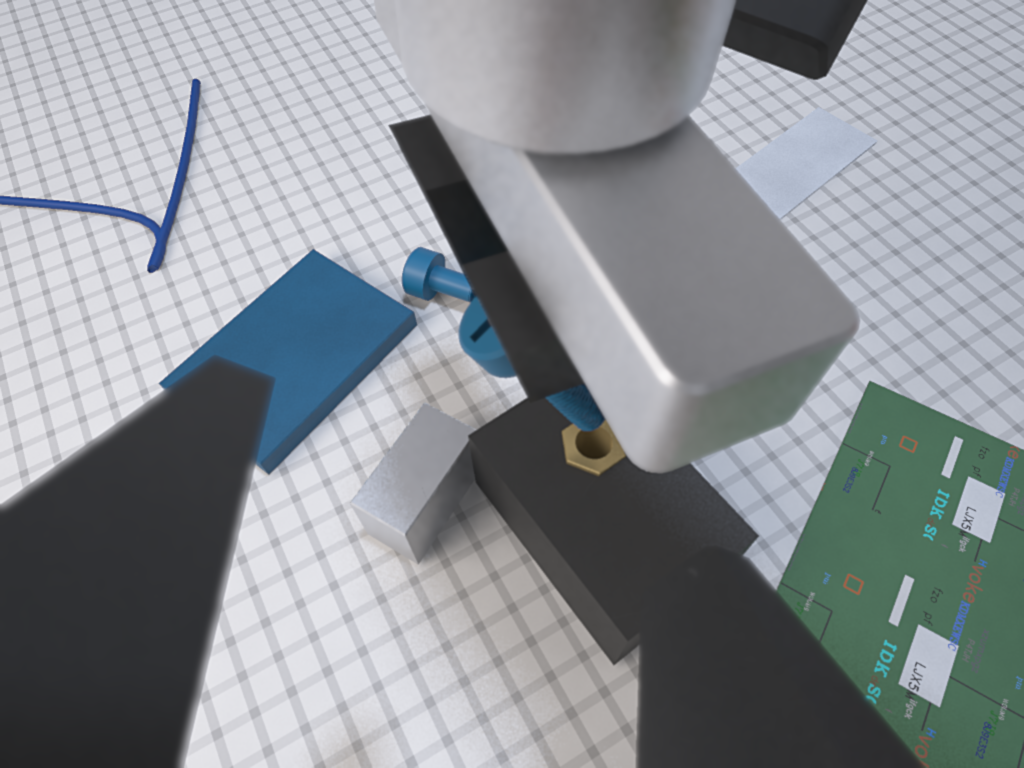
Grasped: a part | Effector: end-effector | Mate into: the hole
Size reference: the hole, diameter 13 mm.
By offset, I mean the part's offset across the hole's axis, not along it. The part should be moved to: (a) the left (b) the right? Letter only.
b
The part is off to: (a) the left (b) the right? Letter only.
a
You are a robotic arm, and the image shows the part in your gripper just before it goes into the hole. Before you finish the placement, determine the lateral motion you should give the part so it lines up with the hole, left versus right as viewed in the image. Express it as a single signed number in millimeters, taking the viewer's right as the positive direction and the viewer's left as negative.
+2.4 mm
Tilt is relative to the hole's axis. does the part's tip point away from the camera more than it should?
yes
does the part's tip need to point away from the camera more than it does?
no
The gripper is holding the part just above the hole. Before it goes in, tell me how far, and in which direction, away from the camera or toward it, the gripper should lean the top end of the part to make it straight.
7 degrees, away from the camera
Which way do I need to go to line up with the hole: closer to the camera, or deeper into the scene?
Deeper into the scene.
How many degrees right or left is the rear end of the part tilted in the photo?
27° left.
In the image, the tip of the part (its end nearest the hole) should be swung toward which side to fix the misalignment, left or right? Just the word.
left
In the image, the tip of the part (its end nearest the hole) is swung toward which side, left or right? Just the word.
right
